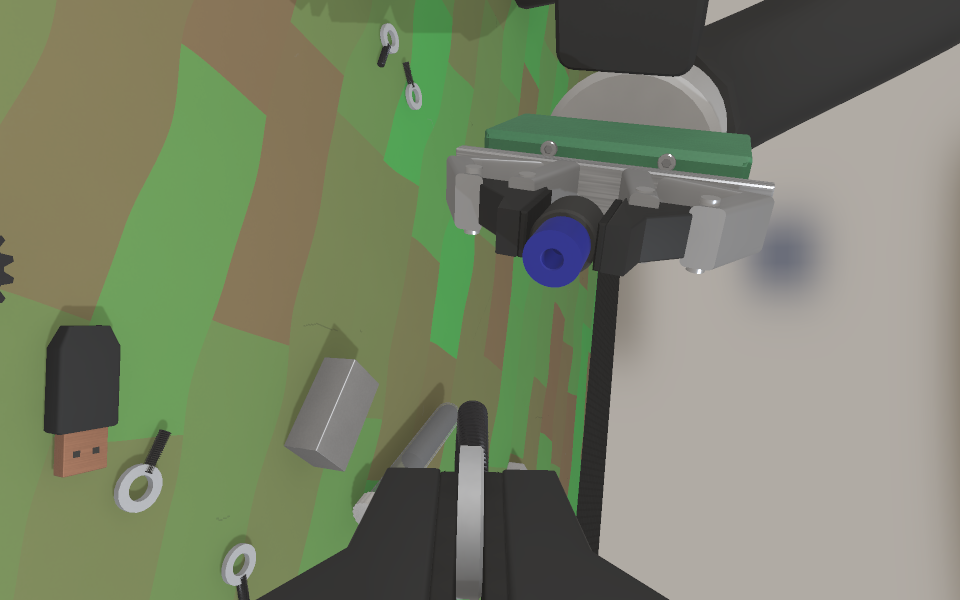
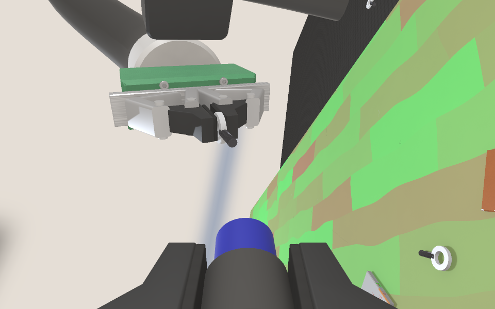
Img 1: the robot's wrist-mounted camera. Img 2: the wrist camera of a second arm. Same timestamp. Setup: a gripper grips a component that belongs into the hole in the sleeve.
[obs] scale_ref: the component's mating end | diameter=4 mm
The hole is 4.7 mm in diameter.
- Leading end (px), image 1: (472, 412)
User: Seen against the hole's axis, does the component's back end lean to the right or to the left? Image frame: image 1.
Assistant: Right
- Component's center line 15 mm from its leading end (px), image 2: (221, 130)
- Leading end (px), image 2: (232, 143)
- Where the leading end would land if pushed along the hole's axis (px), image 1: (566, 260)
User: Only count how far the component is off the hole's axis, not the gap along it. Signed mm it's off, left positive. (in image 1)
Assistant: -3 mm
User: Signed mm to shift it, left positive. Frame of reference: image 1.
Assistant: 3 mm
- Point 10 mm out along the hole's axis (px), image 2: (243, 214)
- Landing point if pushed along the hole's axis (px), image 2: (231, 240)
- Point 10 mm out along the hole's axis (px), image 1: (540, 276)
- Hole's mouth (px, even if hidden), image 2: (244, 241)
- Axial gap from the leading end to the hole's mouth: 57 mm
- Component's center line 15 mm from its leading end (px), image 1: (470, 496)
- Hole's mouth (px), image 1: (551, 259)
